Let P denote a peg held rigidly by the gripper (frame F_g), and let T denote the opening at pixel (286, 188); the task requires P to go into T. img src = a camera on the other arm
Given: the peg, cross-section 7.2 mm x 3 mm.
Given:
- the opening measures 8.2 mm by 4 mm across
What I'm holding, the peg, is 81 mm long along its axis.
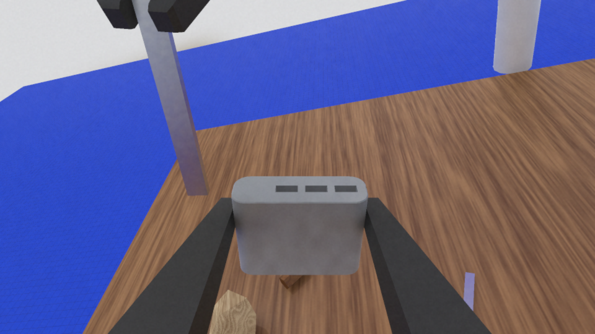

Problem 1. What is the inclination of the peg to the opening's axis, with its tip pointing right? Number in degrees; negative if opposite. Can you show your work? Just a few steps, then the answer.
Tip at (198, 192)
50 mm back along its center line: (162, 52)
If it were straight, that would be at (171, 50)
The difference has a component of 9.4 px left
At about 3.73 px/mm, that's 9.4 / 3.73 = 2.5 mm
Its tail end leans asin(2.5 / 50) = 3° that way, so its tip points right
So: 3

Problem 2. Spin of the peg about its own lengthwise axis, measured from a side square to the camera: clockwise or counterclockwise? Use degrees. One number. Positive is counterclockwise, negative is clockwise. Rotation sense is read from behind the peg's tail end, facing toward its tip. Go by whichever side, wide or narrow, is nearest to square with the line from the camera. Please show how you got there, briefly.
Across its tip, its midline runs from (188, 193) to (208, 192)
Square to the camera, that would run from (188, 195) to (209, 190)
So it's rolled about 22° clockwise
So: -22

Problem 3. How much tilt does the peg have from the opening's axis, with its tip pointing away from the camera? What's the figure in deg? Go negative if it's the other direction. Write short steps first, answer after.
Tip at (198, 192)
50 mm back along its center line: (162, 52)
If it were straight, that would be at (171, 50)
The difference has a component of 1.4 px closer to the camera
At about 1.05 px/mm, that's 1.4 / 1.05 = 1.3 mm
Its tail end leans asin(1.3 / 50) = 1° that way, so its tip points farther from the camera
So: 1

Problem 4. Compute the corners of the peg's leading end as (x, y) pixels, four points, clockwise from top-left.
(190, 190), (209, 189), (208, 195), (187, 195)

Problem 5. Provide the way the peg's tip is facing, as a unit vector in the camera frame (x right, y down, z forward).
[0.04, 0.82, 0.58]

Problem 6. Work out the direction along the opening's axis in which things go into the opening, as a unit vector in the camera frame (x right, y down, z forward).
[0.00, 0.84, 0.55]

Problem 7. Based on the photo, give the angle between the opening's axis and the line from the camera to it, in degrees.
54°

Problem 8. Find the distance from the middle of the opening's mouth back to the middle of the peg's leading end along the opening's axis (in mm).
1.3 mm

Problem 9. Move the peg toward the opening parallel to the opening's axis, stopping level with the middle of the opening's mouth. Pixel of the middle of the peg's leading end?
(199, 195)

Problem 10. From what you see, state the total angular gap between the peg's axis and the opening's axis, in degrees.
3°
